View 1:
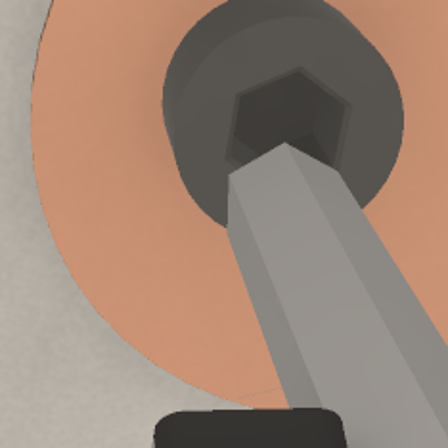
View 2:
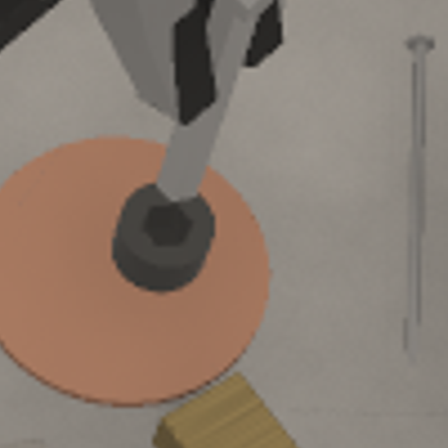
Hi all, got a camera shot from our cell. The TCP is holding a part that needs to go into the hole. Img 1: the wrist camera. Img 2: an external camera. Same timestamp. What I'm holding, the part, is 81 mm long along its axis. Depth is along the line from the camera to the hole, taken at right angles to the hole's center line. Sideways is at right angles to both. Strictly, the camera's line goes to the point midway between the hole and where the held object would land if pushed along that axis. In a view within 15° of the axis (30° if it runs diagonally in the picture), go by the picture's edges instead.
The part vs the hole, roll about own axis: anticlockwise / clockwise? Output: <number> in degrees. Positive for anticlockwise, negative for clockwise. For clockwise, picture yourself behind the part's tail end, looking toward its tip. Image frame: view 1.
8
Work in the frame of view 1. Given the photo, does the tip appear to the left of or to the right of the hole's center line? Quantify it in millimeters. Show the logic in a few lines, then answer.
Tip at (280, 200), hole at (288, 132)
Gap along the axis ≈ 12.5 mm
Pushed straight in, it lands at (258, 155)
Its miss has a component of 36.5 px to the left
Scale that way ≈ 12.63 px/mm
Offset = 36.5 / 12.63 = 2.9 mm
Answer: left, 2.9 mm
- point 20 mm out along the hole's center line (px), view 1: (330, 207)
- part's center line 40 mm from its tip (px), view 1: (391, 430)
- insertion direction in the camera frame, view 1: [0.04, -0.44, 0.90]
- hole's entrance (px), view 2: (167, 224)
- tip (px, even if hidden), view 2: (178, 182)
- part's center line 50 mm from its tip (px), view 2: (219, 59)
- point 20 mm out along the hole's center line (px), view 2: (182, 178)
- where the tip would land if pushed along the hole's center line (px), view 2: (169, 210)
